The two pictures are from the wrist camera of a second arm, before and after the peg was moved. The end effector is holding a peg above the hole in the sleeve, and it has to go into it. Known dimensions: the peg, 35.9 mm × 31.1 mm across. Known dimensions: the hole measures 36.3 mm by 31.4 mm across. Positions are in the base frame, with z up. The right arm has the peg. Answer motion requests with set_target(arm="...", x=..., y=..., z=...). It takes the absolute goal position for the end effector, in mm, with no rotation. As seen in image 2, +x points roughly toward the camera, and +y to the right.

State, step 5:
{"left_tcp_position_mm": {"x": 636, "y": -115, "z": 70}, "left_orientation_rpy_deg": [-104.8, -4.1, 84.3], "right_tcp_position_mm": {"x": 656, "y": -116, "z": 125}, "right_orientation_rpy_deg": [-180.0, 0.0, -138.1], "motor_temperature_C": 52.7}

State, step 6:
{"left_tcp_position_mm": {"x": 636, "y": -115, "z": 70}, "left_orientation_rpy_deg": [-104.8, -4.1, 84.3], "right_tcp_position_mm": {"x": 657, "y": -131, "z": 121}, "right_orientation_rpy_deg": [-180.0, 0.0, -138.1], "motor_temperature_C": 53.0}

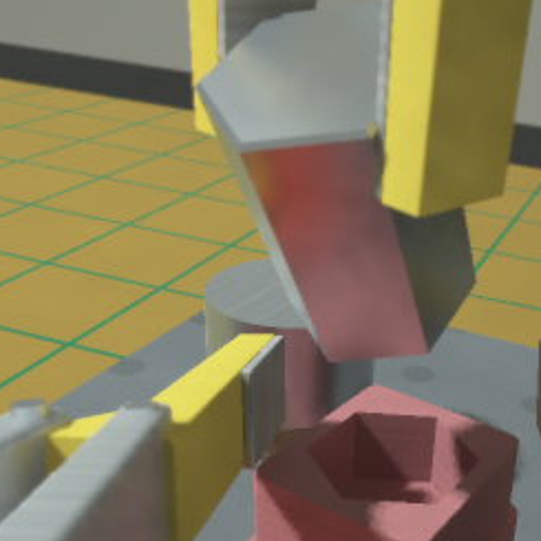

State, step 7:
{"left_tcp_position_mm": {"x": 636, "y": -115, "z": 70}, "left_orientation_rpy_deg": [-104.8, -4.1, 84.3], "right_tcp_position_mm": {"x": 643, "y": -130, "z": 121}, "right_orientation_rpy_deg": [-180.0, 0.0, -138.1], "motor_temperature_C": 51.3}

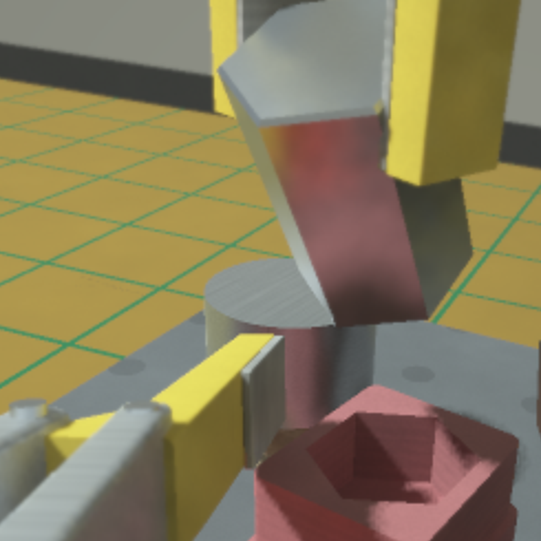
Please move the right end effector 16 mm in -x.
set_target(arm="right", x=627, y=-130, z=121)

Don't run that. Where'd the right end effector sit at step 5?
{"x": 656, "y": -116, "z": 125}

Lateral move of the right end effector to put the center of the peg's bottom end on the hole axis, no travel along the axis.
set_target(arm="right", x=657, y=-127, z=121)
